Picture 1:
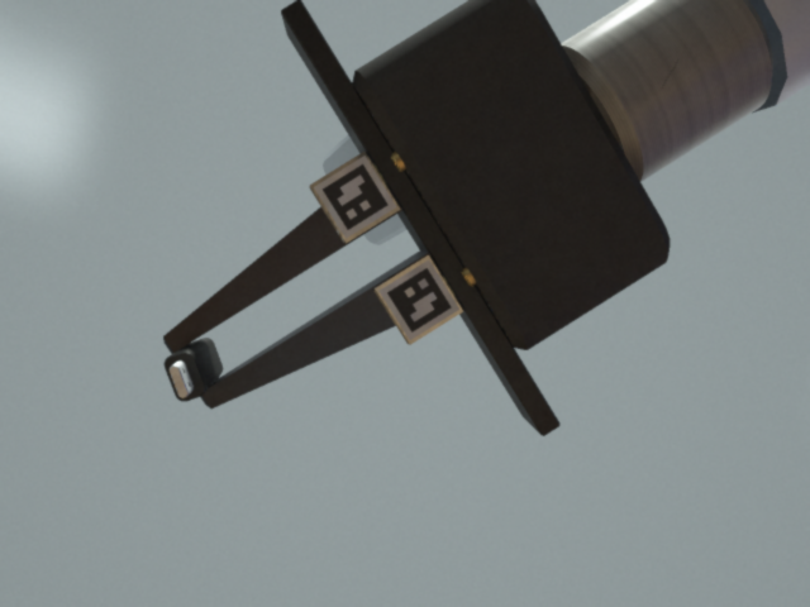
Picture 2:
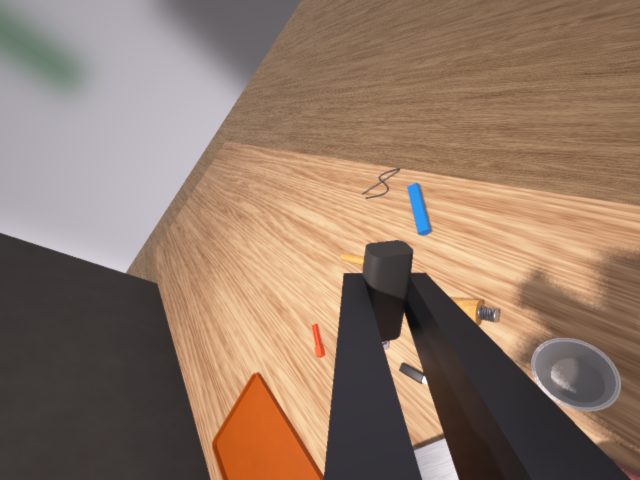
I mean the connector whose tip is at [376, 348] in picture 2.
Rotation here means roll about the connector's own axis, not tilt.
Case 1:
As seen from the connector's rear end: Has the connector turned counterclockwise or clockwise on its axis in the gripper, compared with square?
counterclockwise
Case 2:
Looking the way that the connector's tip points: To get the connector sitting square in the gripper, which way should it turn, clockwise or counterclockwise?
clockwise
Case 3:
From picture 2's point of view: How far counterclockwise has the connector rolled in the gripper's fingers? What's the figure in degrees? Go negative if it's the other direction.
+13
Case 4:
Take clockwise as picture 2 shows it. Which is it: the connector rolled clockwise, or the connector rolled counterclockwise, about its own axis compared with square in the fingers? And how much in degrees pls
13° counterclockwise
